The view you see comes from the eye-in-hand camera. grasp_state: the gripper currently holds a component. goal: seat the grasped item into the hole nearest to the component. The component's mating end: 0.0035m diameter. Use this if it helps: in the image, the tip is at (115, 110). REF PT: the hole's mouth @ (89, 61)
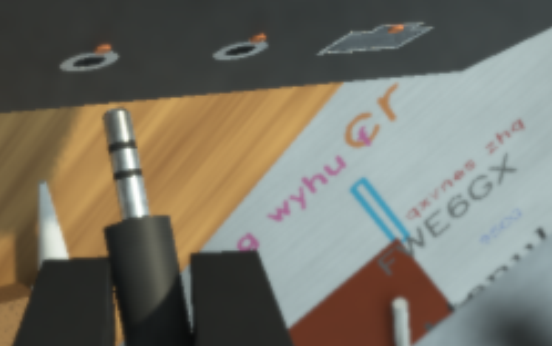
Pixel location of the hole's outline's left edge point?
(72, 64)
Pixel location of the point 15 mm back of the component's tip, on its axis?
(137, 230)
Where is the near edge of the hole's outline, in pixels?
(88, 56)
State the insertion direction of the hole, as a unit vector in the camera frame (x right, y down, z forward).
[-0.18, -0.98, 0.08]
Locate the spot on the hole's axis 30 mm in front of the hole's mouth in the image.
(134, 304)
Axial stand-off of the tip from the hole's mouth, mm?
6 mm
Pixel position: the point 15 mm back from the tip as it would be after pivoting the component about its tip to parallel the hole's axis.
(137, 230)
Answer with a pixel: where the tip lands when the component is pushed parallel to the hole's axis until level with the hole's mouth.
(106, 61)
